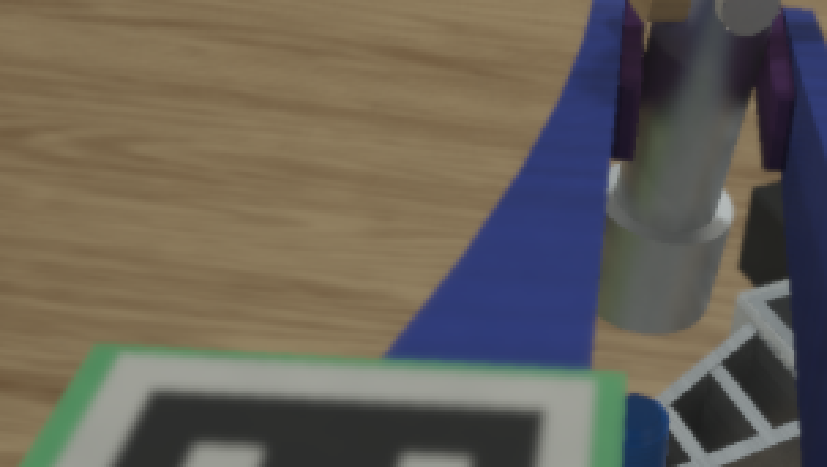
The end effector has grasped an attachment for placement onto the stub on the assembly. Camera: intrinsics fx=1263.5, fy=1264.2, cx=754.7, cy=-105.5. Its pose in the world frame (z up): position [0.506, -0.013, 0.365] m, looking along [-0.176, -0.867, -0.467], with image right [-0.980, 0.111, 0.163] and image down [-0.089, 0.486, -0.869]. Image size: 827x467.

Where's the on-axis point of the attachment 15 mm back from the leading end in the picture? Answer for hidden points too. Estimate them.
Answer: (681, 139)

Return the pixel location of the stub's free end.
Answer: (634, 411)

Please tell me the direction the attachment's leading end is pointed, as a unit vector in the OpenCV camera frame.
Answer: [-0.24, 0.91, 0.35]

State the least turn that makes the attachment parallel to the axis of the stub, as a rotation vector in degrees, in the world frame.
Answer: [1, 8, 1]

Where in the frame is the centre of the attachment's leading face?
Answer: (642, 289)

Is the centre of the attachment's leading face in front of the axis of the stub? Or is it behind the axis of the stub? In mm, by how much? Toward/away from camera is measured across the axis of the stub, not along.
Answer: 4.2 mm behind

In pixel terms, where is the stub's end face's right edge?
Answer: (658, 412)

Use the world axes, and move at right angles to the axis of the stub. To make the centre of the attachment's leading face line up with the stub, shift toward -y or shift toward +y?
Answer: +y

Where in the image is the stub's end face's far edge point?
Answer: (636, 393)

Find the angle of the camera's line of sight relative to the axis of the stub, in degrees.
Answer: 46

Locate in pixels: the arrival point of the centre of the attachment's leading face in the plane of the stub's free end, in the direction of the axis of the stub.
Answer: (635, 374)

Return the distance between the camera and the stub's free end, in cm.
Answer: 11.4 cm

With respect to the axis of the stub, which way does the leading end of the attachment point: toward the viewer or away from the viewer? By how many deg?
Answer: 0 degrees

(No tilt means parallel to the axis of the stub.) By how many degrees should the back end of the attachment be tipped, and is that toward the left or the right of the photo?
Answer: 8°, toward the left.

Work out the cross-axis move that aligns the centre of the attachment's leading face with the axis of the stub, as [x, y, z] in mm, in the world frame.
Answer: [0.3, 4.2, 0.5]

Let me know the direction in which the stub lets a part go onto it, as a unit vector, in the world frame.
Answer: [-0.05, 0.13, -0.99]

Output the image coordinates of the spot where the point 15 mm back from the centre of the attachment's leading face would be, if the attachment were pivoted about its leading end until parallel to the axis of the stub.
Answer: (653, 136)
